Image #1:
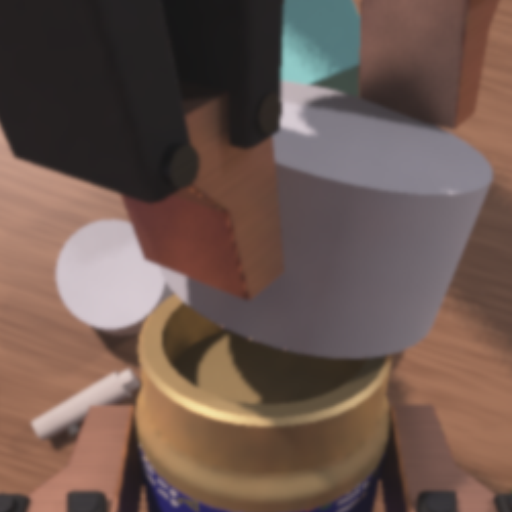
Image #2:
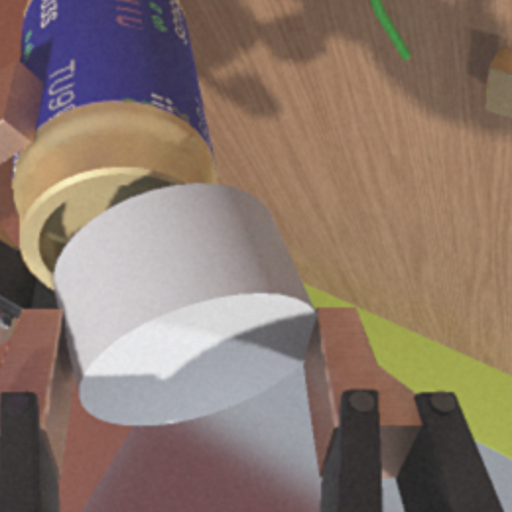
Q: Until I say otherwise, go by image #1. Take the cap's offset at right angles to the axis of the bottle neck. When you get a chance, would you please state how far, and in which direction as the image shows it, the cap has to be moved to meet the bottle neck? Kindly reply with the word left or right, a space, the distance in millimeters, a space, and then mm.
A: left 5.6 mm

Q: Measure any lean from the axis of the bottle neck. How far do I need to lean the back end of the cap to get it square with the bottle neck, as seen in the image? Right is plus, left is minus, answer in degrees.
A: -10°

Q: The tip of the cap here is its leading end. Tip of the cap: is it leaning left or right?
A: Left.

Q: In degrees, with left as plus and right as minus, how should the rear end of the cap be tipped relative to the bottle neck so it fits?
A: +10°

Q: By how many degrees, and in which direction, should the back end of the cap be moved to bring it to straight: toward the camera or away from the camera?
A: 5°, toward the camera

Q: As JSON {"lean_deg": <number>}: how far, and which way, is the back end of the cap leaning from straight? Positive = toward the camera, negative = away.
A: {"lean_deg": -5}

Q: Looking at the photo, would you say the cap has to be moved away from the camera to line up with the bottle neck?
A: No

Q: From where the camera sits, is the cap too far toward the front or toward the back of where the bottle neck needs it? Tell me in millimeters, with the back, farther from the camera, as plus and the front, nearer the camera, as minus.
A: +9.0 mm
